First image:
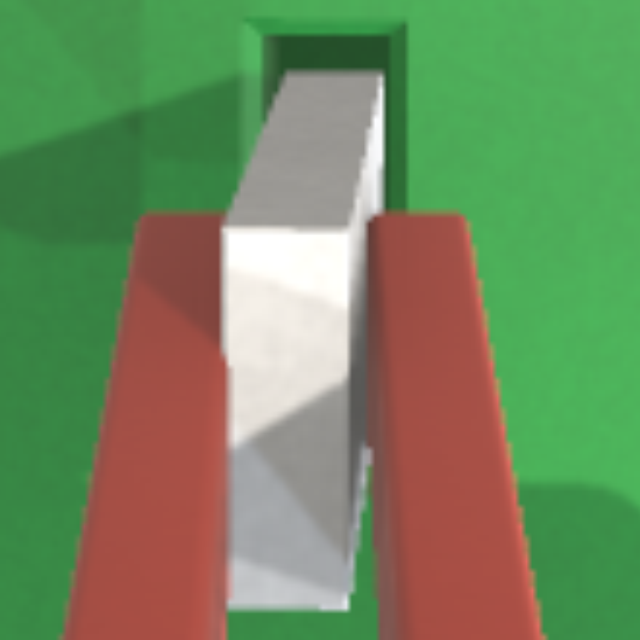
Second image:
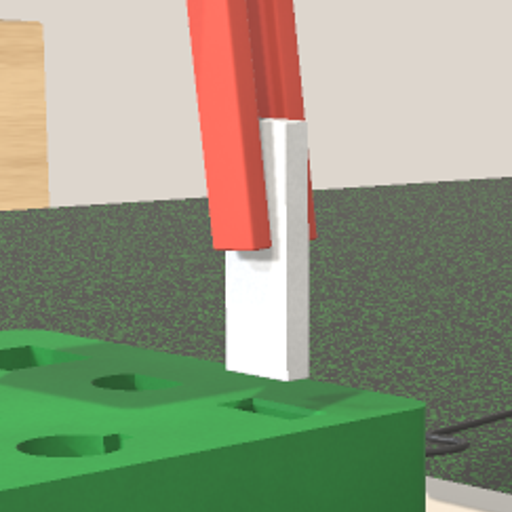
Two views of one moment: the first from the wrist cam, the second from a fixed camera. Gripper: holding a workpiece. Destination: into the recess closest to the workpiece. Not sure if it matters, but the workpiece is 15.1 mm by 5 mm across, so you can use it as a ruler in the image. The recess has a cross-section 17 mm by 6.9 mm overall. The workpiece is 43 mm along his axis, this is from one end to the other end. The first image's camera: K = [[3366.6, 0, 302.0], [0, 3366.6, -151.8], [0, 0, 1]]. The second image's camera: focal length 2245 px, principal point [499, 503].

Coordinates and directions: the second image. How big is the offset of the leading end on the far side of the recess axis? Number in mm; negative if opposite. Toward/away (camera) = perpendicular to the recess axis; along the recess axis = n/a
-1

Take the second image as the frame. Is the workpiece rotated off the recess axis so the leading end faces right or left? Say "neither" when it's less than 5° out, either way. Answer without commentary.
neither

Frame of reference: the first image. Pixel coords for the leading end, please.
[334, 216]

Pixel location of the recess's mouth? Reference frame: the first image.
[323, 195]

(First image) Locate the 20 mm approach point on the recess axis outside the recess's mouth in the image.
[305, 270]

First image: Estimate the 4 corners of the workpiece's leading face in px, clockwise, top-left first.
[286, 71], [383, 72], [381, 361], [286, 360]

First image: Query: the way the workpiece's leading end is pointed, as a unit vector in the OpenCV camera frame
[0.05, -0.08, 1.00]

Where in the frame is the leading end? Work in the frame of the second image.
[267, 374]

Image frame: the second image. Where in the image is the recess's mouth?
[271, 408]

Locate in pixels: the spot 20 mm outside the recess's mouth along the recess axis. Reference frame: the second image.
[270, 292]

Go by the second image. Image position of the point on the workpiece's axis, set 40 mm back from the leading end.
[265, 135]

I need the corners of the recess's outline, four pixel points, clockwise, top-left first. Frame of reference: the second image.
[222, 404], [252, 399], [320, 412], [290, 418]

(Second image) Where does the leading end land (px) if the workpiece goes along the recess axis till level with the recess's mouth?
[267, 409]

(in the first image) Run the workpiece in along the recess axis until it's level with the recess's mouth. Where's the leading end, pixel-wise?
[338, 195]
